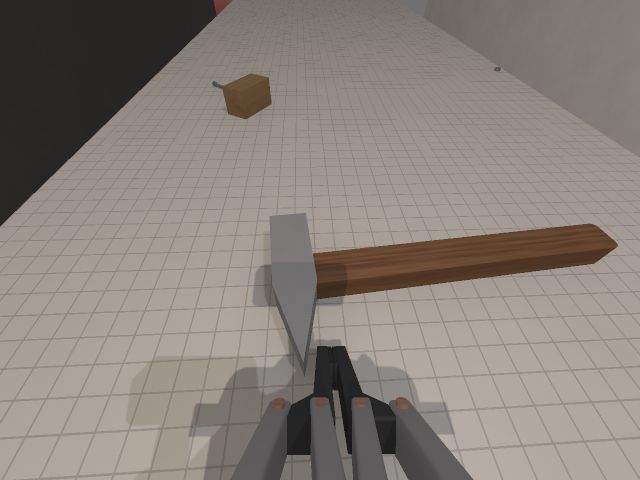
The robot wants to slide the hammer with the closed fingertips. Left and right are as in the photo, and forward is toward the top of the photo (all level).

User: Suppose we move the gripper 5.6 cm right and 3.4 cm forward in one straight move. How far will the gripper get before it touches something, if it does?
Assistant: All the way
